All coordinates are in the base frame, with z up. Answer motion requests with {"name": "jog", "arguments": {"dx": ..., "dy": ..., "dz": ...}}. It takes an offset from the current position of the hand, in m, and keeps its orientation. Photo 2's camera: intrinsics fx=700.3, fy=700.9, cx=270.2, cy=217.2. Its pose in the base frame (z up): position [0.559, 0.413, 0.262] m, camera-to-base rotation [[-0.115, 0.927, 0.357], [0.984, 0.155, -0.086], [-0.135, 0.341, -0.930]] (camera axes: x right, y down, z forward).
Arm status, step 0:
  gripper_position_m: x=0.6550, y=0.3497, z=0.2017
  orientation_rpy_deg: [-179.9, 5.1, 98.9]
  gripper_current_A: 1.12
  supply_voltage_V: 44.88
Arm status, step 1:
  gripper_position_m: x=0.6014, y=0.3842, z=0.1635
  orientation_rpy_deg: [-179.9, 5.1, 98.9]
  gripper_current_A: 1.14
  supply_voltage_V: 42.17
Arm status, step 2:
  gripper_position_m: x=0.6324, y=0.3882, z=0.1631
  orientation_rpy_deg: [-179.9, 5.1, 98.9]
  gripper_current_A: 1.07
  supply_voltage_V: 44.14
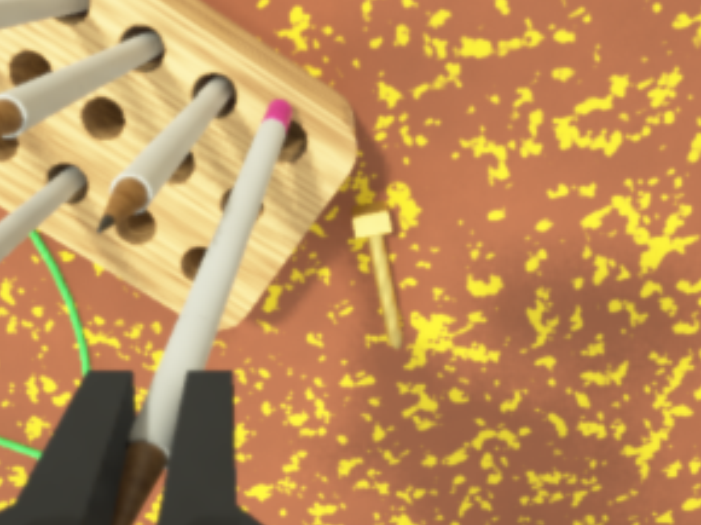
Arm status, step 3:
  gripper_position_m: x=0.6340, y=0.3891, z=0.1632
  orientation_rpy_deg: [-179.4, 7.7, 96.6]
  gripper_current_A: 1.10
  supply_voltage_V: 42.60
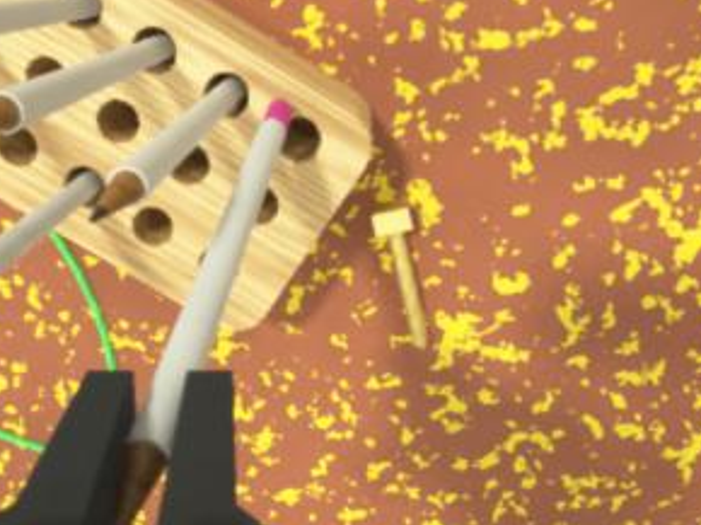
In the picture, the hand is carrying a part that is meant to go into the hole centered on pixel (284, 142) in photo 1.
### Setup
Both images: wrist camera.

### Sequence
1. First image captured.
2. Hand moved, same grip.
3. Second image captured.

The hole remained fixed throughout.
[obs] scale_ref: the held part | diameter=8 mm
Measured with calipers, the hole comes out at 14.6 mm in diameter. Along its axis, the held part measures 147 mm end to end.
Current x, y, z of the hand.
x=0.6340, y=0.3891, z=0.1632
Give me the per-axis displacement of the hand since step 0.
x=-0.0210, y=0.0394, z=-0.0385
